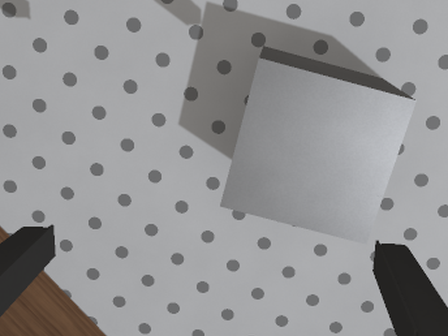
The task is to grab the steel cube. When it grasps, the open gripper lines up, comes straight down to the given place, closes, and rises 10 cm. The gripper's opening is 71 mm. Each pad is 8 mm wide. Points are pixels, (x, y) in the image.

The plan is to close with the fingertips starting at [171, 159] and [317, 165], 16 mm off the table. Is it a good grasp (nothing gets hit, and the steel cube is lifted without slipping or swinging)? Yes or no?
No
